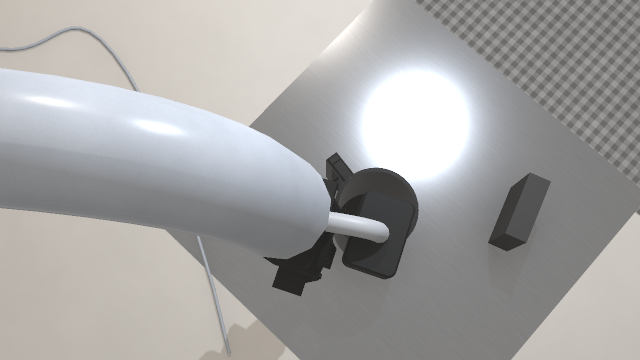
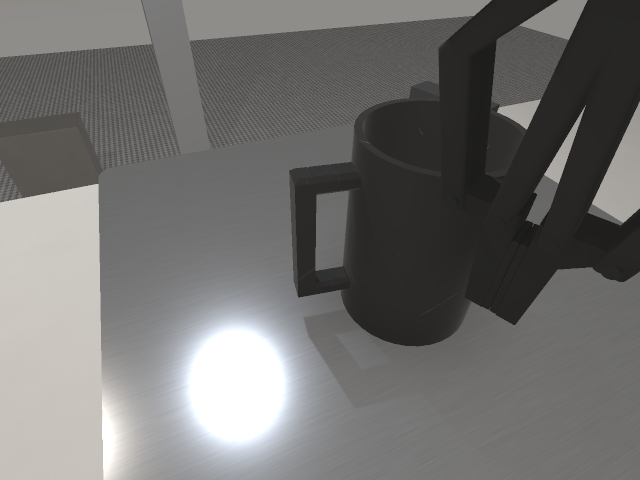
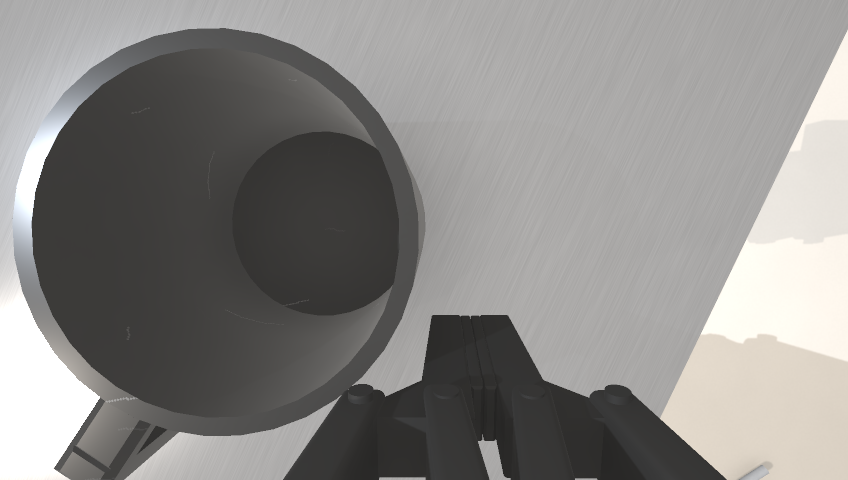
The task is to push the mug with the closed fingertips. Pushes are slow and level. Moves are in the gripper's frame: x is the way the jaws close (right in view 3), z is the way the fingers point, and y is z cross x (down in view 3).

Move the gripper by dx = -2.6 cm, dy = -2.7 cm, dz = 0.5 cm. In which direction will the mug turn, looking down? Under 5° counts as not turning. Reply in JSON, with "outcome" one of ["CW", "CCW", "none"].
{"outcome": "CCW"}

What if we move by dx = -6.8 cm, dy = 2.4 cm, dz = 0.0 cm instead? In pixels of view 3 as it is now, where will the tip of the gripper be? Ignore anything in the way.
(221, 417)

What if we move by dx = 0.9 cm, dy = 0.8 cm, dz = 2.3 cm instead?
(494, 331)
